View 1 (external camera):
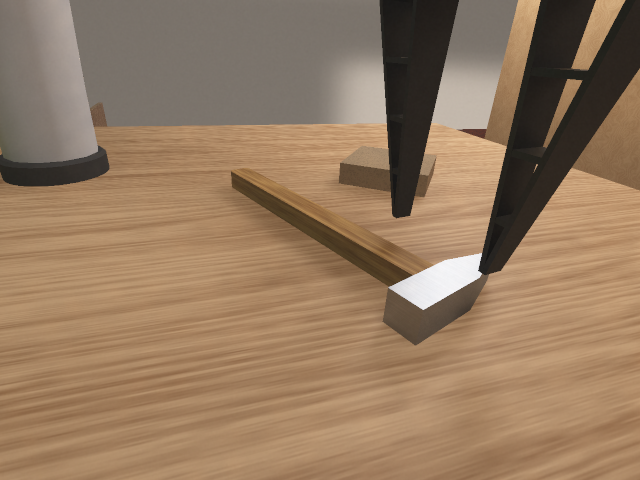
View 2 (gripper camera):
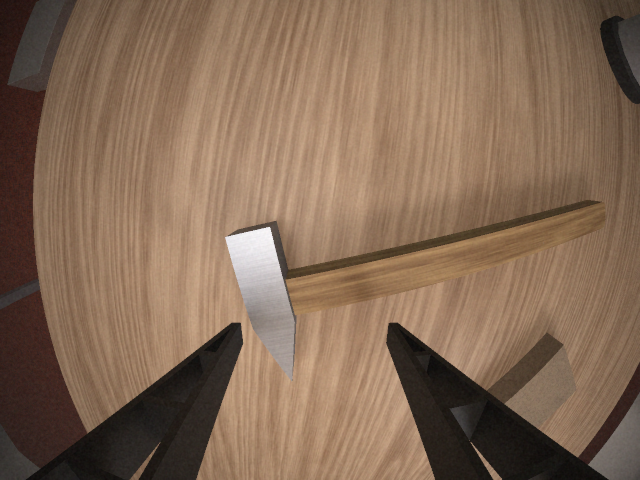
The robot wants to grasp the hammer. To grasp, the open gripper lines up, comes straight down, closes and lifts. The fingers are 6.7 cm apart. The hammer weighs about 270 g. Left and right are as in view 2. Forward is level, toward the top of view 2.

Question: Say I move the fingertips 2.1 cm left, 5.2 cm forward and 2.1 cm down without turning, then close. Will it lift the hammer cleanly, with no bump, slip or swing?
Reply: No

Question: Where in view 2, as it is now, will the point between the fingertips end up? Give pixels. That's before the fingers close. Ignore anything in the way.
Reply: [270, 214]
